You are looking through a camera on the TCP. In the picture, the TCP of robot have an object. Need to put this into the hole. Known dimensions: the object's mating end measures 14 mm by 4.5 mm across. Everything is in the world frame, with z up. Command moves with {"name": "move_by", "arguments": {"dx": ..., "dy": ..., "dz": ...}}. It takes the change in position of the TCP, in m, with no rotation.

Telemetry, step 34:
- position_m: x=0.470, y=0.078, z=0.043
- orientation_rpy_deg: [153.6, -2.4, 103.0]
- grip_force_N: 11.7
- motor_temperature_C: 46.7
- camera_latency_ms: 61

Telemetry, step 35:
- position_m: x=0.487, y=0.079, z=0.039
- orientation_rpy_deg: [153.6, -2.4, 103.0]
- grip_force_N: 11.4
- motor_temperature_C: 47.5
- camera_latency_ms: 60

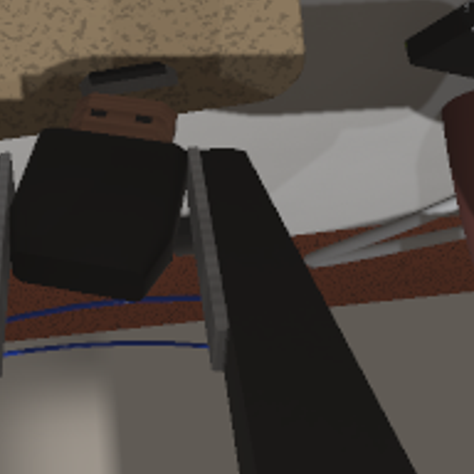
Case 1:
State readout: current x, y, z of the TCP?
x=0.487, y=0.079, z=0.039
